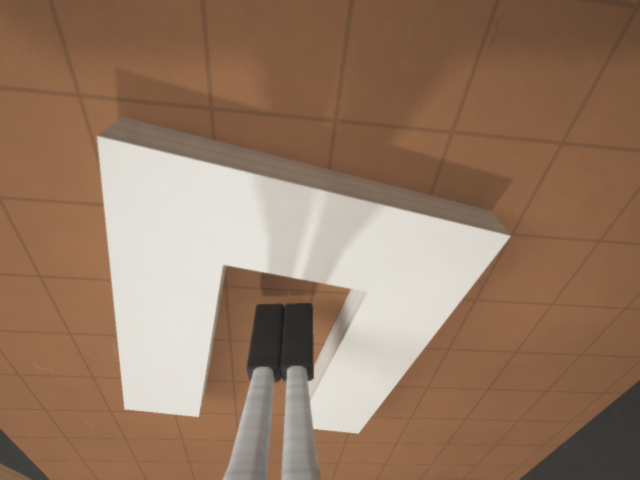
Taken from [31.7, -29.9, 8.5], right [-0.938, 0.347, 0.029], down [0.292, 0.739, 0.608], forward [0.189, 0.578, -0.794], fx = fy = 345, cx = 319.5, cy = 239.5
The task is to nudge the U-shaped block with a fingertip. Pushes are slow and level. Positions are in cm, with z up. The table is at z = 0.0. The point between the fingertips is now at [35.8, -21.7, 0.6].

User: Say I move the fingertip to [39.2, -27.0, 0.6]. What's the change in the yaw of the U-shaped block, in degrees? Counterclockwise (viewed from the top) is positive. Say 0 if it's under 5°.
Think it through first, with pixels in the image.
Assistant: The push goes from [285, 310] to [91, 221].
In the image, it goes mostly left.
The center of mass is at [282, 313].
The push's line passes through the center of mass.
Pushing left, through the center of mass, slides it with almost no turn.
Answer: 0

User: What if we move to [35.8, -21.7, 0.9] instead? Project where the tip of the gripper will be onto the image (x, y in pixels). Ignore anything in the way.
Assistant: [284, 317]
